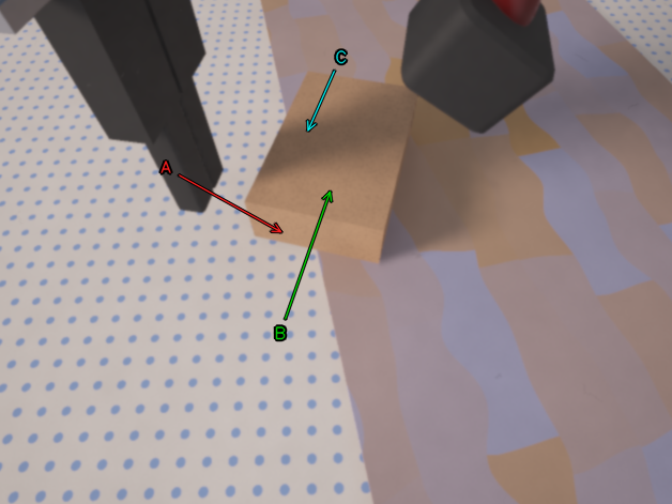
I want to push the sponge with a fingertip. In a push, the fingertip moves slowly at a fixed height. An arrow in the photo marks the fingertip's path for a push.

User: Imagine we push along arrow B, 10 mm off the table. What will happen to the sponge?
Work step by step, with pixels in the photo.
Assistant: The push goes from (285, 318) to (330, 191).
In the photo, it goes mostly up.
The center of mass is at (340, 159).
The push's line passes through the center of mass.
Pushing up, through the center of mass, slides it with almost no turn.
Answer: It slides along with almost no turn.
